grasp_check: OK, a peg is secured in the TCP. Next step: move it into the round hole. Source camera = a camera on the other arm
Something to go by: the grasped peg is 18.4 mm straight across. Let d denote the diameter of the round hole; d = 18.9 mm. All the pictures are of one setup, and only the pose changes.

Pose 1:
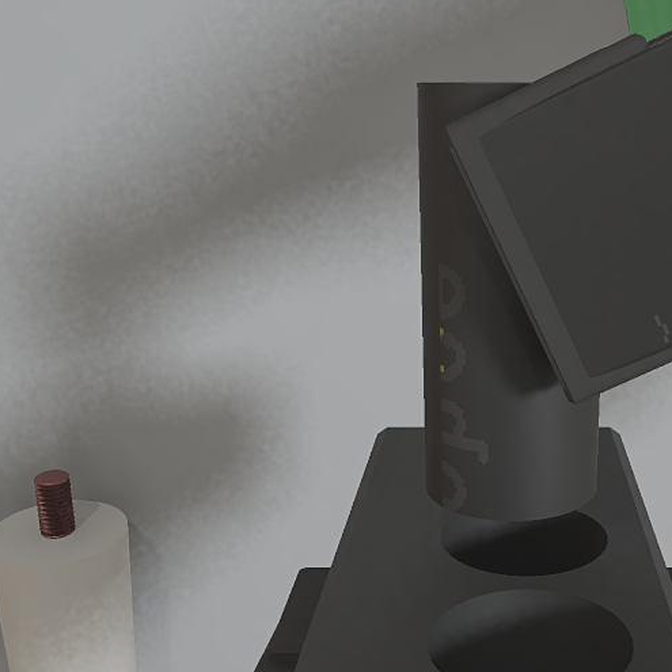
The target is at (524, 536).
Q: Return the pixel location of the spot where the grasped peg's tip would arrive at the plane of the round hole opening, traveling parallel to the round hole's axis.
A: (510, 547)
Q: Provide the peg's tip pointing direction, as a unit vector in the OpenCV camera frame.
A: [0.00, 0.95, 0.30]

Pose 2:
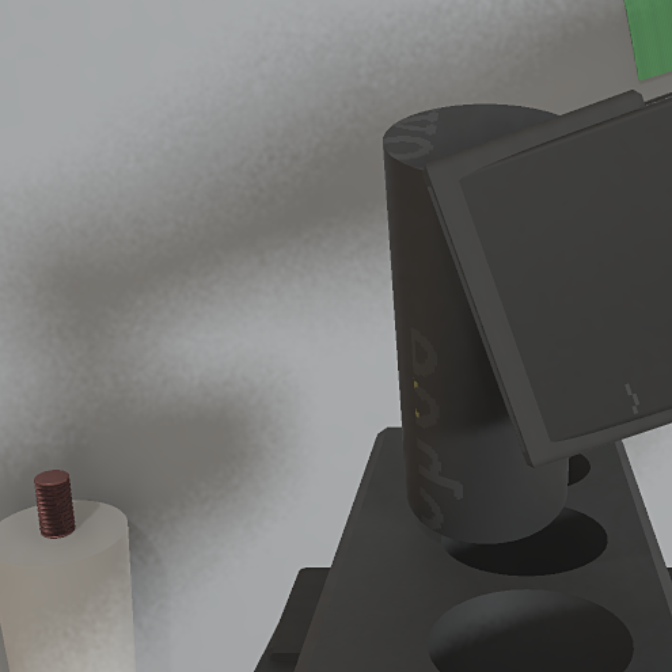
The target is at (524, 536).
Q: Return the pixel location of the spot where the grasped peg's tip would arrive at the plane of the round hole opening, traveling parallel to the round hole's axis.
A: (487, 524)
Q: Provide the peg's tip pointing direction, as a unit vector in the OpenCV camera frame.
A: [0.00, 0.82, 0.57]

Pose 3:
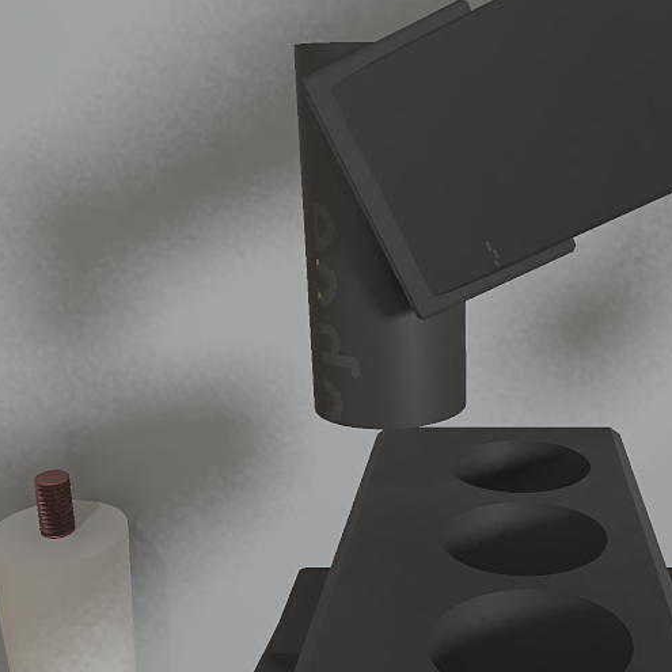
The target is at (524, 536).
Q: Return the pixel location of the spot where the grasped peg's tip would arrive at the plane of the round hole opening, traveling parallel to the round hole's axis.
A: (394, 490)
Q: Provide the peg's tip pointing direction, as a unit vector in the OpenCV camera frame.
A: [0.00, 0.96, 0.29]

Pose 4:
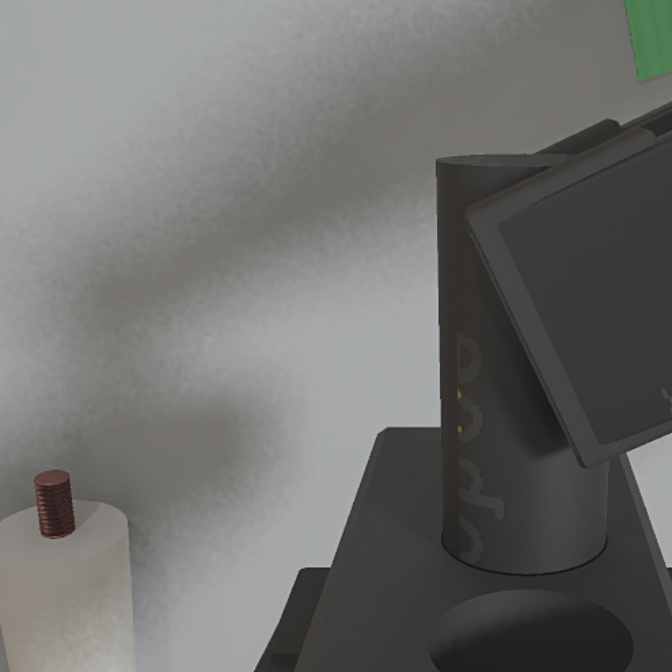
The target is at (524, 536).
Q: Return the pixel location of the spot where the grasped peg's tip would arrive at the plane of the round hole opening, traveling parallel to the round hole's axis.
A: (524, 536)
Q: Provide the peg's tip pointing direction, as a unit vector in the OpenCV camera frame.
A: [0.00, 0.96, 0.29]

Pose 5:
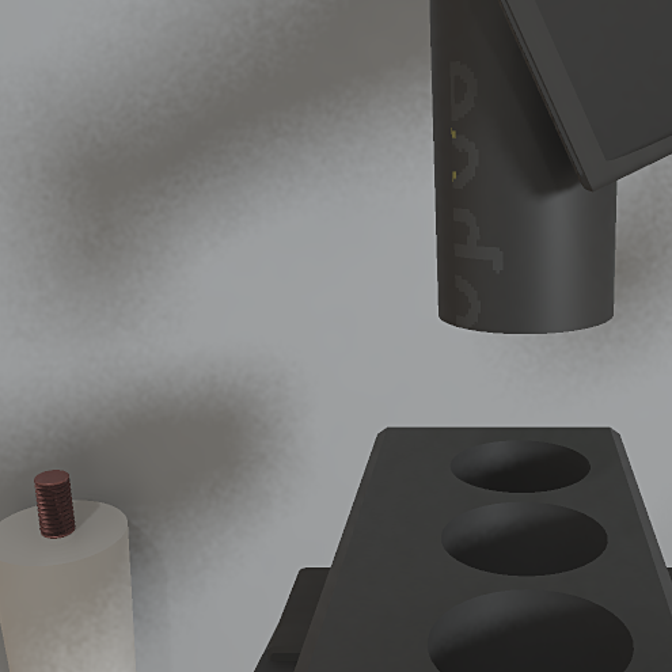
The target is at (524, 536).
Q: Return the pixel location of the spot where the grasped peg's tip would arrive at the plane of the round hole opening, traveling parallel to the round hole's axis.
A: (523, 535)
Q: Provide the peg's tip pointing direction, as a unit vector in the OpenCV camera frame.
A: [0.01, 0.96, 0.29]

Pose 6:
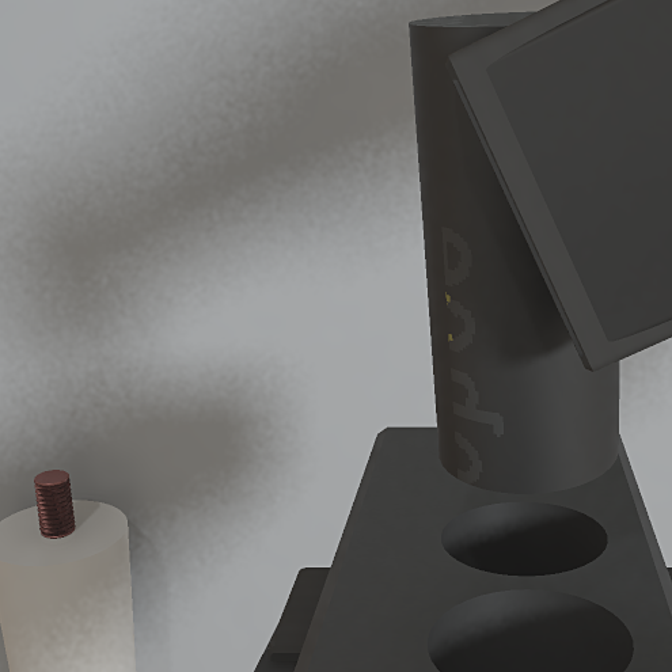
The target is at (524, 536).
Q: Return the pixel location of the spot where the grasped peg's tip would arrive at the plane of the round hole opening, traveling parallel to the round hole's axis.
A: (527, 563)
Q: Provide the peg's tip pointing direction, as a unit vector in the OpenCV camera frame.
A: [0.04, 0.91, 0.40]

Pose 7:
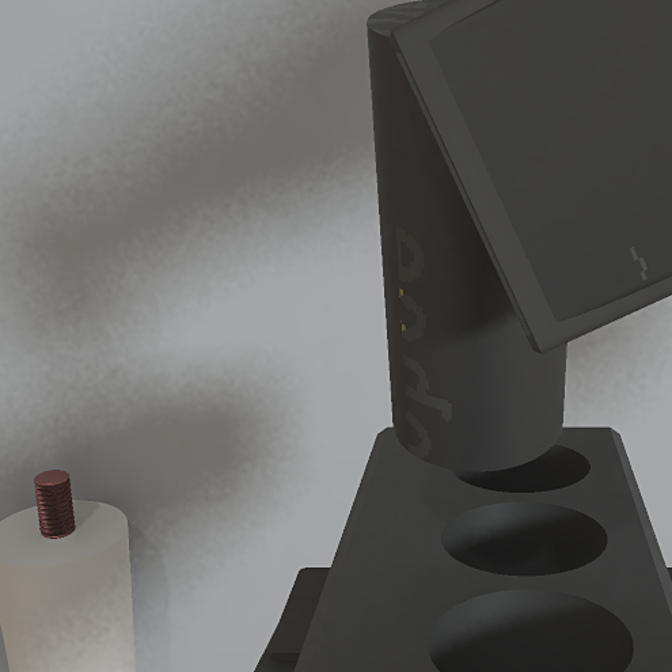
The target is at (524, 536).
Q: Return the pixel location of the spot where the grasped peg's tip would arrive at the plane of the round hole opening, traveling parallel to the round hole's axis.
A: (478, 538)
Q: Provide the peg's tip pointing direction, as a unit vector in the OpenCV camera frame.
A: [-0.01, 0.84, 0.54]
